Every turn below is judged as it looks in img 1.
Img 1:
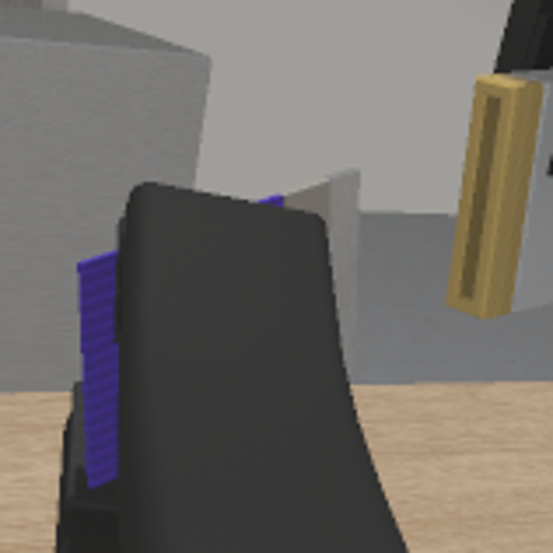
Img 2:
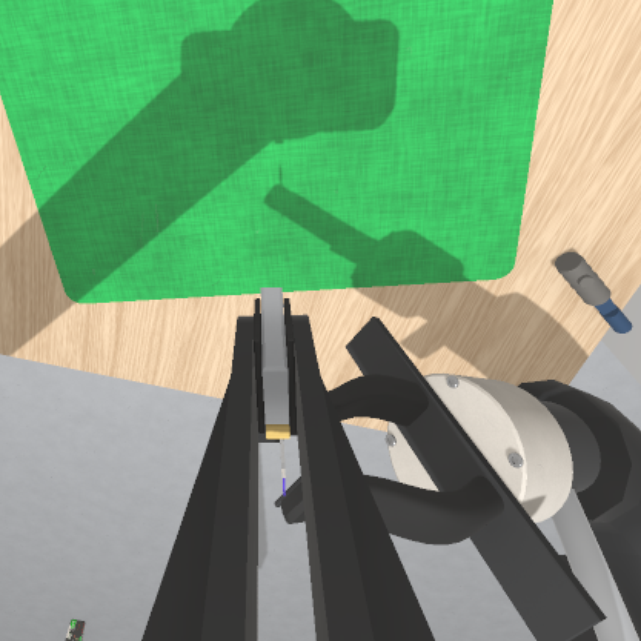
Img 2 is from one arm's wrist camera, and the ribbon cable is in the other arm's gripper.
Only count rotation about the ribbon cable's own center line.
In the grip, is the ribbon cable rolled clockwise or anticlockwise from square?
anticlockwise
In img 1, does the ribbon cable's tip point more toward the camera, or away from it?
away
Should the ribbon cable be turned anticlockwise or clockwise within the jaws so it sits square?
clockwise
